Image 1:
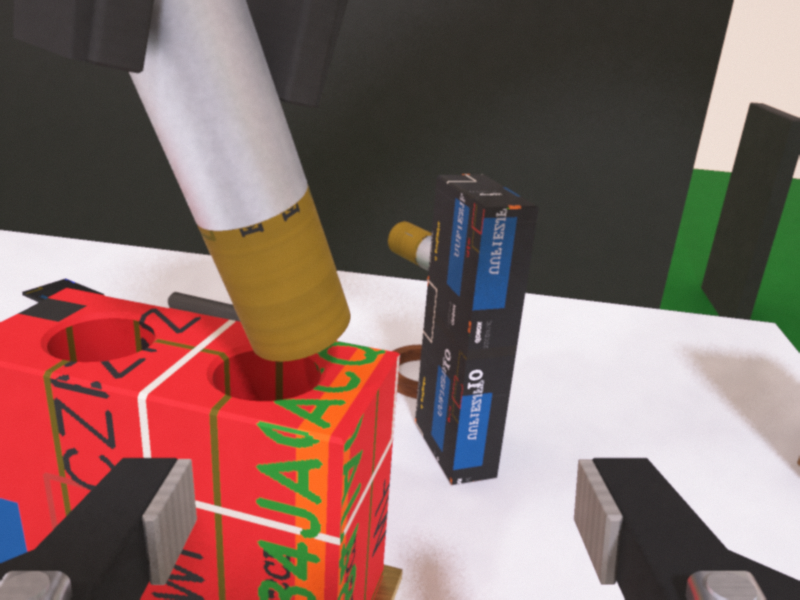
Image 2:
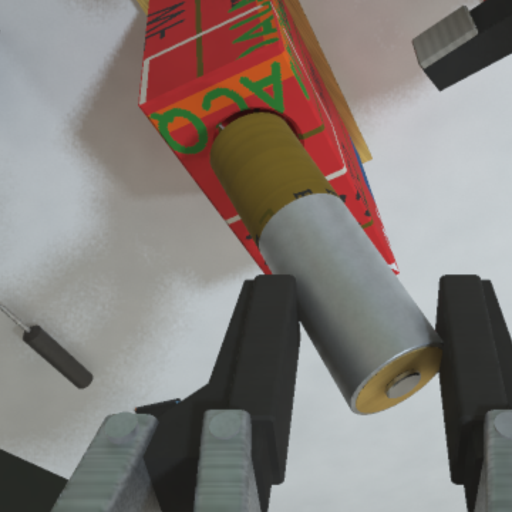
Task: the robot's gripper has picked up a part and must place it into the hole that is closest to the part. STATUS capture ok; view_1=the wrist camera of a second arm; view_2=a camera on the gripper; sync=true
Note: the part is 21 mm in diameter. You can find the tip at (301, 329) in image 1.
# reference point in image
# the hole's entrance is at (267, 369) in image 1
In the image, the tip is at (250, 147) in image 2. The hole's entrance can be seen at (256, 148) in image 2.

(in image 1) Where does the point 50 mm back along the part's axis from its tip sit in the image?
(208, 89)
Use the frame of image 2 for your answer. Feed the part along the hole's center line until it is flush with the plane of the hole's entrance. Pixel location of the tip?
(247, 121)
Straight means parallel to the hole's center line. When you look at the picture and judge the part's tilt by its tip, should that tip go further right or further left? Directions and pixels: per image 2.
The tip should go further right.
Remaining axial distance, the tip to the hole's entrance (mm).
12.2 mm
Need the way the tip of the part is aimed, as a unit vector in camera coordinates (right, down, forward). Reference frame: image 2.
[-0.49, -0.68, 0.54]
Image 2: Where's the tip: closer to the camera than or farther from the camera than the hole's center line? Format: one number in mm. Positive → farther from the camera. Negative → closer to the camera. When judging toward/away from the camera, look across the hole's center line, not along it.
-8.7
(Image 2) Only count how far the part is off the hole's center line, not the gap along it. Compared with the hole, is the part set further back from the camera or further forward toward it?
Further forward
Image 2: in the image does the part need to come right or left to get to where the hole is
right
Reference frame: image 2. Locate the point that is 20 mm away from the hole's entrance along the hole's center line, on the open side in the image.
(263, 195)
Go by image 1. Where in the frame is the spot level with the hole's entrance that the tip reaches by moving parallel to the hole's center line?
(301, 381)
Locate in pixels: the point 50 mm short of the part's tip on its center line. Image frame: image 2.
(349, 300)
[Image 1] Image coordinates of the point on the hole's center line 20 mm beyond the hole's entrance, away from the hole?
(266, 284)
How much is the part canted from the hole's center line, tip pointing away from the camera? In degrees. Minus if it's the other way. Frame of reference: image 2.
-9
